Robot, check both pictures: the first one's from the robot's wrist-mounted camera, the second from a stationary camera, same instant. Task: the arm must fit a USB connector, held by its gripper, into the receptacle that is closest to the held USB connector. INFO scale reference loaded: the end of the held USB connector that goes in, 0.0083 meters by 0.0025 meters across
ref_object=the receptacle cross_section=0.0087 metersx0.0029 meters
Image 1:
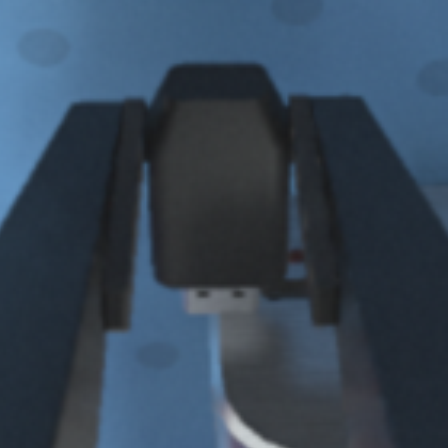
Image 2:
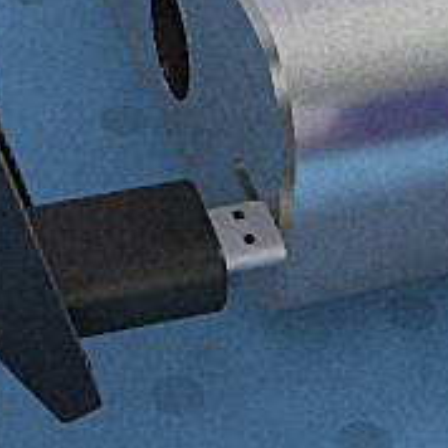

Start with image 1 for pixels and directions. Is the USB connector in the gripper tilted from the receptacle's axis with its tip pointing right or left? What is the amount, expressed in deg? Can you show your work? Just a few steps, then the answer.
Tip at [220, 304]
30 mm back along its center line: [217, 104]
If it were straight, that would be at [205, 106]
The difference has a component of 11.2 px right
At about 10.45 px/mm, that's 11.2 / 10.45 = 1.1 mm
Its rear end leans asin(1.1 / 30) = 2° that way, so its tip points left
=> 2 degrees left

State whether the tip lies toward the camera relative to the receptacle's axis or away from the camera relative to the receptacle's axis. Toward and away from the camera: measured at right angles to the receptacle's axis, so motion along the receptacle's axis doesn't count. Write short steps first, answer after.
Image 1: tip at [220, 304], receptacle at [299, 288]
Image 2: tip at [275, 230], receptacle at [248, 189]
Let g be the gap along the axis, d the offset away from image 1's camera, and s the offset to the right in image 1
s ≈ -8.5 mm
In image 1 it looks -1.5 mm out along the axis: 0.62 g + 0.78 d + 0.03 s = -1.5
In image 2 it looks -1.8 mm out along the axis: 0.96 g + 0.18 d + 0.2 s = -1.8
Solving: g = 0.2 mm, d = -1.8 mm
=> Toward
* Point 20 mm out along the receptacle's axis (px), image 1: [295, 161]
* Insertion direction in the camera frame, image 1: [0.03, 0.79, 0.62]
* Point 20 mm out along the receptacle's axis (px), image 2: [61, 227]
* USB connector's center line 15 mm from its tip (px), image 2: [129, 257]
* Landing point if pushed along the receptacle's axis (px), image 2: [278, 229]
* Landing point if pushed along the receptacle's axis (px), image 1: [221, 306]

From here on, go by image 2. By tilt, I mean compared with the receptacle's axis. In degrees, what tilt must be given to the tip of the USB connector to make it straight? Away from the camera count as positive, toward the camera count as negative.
+2°

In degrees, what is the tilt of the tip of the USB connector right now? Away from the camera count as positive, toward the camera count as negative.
-2°
